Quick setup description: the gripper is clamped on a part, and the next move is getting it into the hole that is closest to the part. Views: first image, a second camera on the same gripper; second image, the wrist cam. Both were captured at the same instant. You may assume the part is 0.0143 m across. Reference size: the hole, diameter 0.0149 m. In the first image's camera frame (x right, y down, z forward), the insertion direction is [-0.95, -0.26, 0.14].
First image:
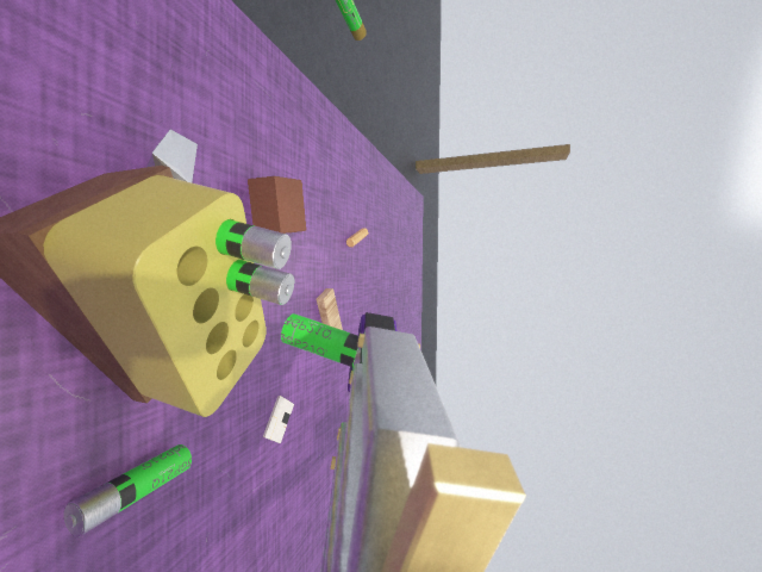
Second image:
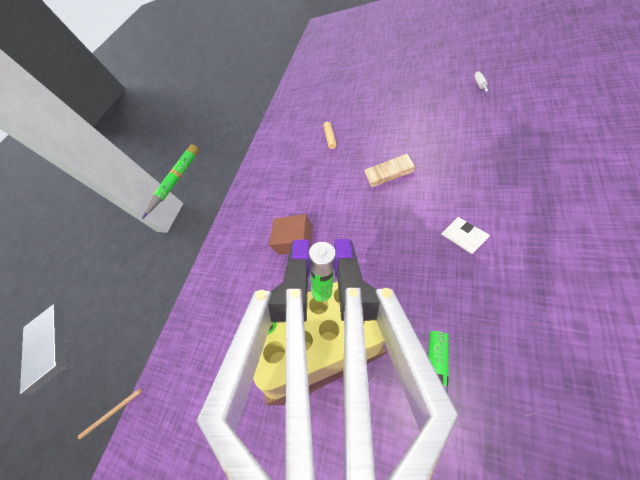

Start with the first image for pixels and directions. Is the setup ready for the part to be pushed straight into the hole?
No. Swing the part's rear end 2° up in the image, pivoting on its tip. Shift the part 3 mm up in the image. Then guide it straight in.
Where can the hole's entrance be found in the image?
[244, 306]
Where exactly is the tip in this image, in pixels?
[288, 327]
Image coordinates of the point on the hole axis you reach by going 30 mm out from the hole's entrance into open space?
[301, 324]
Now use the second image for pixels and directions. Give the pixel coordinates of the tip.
[321, 292]
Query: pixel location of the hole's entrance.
[318, 304]
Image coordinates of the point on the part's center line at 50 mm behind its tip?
[322, 252]
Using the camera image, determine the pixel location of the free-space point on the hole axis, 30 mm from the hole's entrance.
[317, 285]
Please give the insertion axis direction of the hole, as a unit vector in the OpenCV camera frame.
[0.02, 0.62, 0.78]
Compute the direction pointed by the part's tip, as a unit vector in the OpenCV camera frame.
[0.00, 0.59, 0.81]
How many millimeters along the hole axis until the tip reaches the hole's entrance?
25 mm
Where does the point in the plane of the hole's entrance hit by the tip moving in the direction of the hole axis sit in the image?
[322, 307]
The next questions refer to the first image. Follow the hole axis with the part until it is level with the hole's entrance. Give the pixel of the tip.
[241, 313]
